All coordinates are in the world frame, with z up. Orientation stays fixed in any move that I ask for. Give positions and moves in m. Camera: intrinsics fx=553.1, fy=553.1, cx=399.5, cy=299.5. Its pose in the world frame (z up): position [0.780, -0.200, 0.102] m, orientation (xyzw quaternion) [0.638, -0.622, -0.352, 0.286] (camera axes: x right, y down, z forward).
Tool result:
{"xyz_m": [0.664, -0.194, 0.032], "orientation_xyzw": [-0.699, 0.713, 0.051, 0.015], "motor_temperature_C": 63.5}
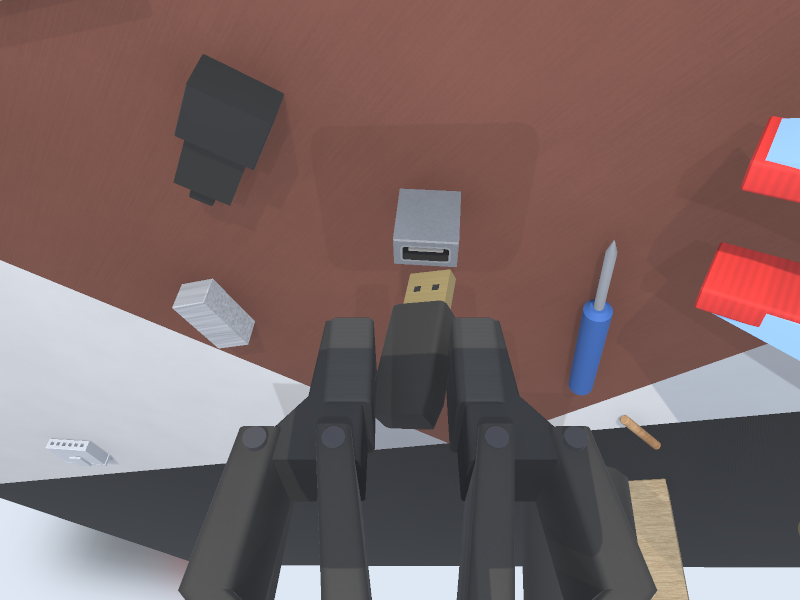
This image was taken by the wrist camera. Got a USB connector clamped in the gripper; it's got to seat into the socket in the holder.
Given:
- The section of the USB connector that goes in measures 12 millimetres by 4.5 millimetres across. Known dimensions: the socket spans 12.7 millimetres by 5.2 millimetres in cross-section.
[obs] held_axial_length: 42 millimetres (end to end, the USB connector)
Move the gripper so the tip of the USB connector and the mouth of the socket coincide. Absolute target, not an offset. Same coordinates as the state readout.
[0.667, -0.192, 0.027]
